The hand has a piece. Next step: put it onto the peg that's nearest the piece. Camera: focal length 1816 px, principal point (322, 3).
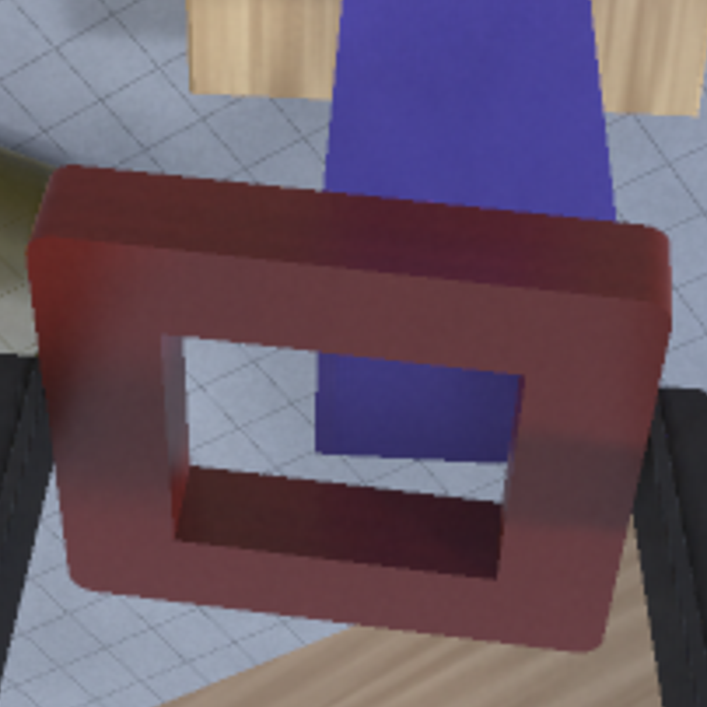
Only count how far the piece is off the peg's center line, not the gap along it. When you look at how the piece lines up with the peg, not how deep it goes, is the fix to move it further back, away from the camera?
Yes
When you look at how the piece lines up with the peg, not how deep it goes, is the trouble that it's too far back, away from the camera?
No
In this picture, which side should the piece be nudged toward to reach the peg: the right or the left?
It should be nudged toward the right.
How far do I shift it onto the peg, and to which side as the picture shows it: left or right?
7 mm to the right
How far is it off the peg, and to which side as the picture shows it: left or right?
7 mm to the left
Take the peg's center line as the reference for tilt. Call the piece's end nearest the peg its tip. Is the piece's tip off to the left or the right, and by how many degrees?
The right, 4°
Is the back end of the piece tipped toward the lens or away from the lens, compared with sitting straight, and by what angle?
Away from the lens, 9°
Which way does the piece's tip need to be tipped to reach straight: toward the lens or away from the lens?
Away from the lens, by 9°.
